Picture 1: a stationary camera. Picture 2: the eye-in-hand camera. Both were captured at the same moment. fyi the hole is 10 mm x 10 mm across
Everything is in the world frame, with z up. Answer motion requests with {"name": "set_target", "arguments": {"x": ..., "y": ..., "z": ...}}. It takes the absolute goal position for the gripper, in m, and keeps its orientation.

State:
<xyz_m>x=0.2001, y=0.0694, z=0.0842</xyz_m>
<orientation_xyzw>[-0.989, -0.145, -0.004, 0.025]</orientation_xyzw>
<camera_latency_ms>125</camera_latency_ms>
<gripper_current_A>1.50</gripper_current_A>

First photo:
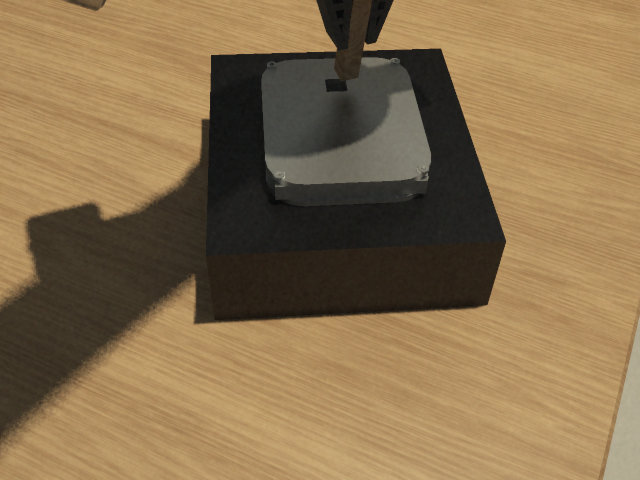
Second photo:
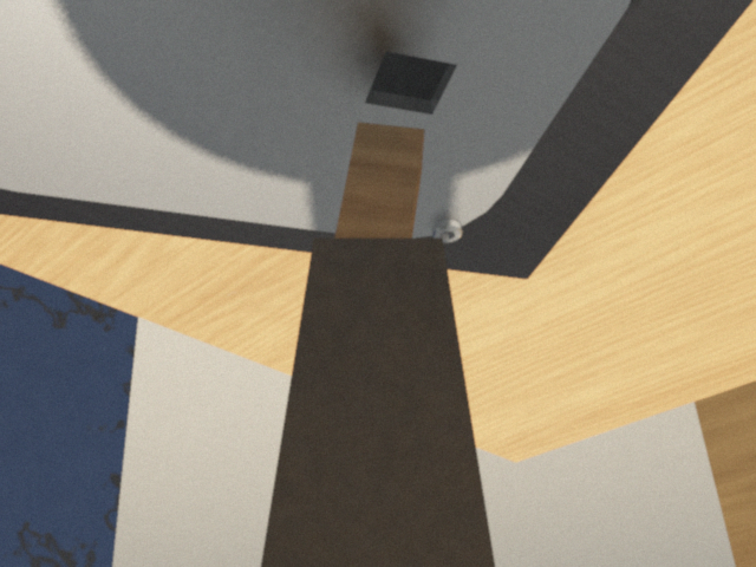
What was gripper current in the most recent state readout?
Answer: 1.50 A
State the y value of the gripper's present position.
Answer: 0.0694 m
